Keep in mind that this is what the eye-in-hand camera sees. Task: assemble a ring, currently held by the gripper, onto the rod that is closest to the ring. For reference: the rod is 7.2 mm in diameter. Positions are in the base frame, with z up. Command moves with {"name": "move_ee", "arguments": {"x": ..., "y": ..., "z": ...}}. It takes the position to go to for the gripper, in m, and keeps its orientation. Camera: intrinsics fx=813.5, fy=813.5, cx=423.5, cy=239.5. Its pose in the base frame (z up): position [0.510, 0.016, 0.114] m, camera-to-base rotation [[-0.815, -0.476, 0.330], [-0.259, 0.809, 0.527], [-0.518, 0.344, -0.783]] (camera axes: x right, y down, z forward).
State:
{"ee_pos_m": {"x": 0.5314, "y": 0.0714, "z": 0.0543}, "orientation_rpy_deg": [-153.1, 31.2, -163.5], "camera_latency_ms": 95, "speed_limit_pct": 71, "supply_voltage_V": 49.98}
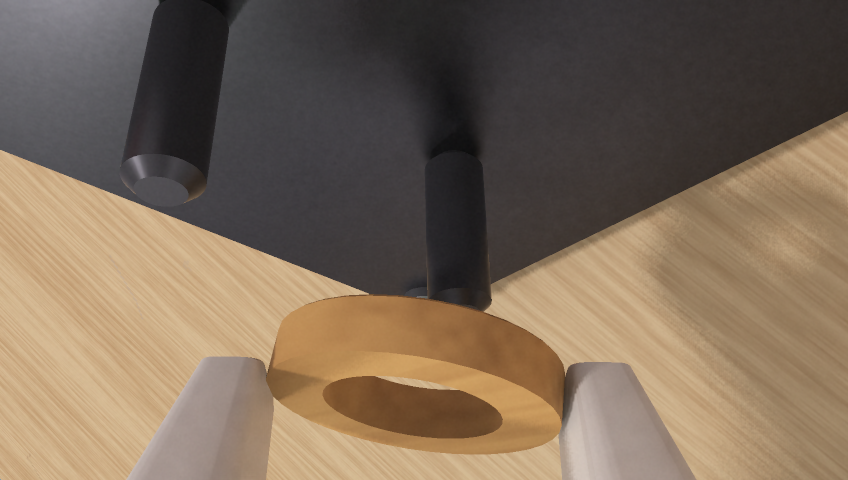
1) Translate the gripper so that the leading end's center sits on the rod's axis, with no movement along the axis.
{"name": "move_ee", "arguments": {"x": 0.5279, "y": 0.0723, "z": 0.0507}}
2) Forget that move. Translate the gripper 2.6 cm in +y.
{"name": "move_ee", "arguments": {"x": 0.5314, "y": 0.0974, "z": 0.0543}}
